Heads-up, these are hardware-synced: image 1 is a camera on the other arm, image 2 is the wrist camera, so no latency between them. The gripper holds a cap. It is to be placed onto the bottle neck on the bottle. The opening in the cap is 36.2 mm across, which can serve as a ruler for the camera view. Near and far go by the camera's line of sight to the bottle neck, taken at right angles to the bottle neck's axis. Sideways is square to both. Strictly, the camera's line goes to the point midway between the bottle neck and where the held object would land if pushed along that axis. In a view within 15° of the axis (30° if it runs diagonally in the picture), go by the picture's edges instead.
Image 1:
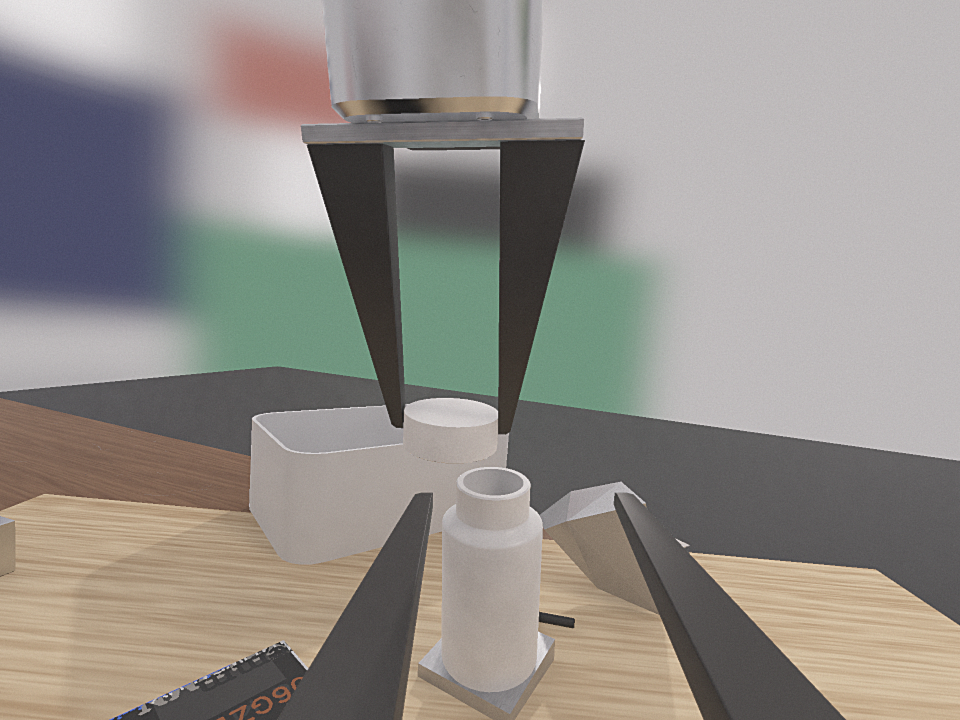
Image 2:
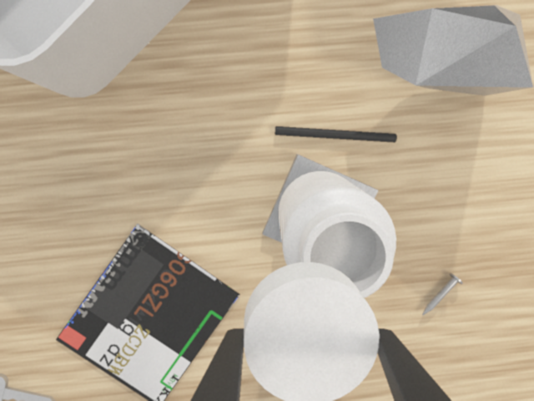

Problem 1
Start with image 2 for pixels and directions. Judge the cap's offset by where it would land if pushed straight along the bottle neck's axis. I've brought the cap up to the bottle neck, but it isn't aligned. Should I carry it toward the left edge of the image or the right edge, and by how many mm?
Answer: The right edge, 21.5 mm

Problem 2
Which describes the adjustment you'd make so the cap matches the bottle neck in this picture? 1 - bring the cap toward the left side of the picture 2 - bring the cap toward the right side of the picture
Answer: 2

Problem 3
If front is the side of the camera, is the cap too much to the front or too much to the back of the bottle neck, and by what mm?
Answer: Too much to the back, 7.3 mm.

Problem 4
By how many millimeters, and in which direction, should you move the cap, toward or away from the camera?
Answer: 7.3 mm toward the camera

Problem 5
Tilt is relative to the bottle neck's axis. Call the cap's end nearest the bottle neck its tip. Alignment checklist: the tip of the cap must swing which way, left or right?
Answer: right

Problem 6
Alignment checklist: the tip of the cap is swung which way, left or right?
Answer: left

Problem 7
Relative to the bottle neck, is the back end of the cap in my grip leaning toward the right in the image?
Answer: Yes
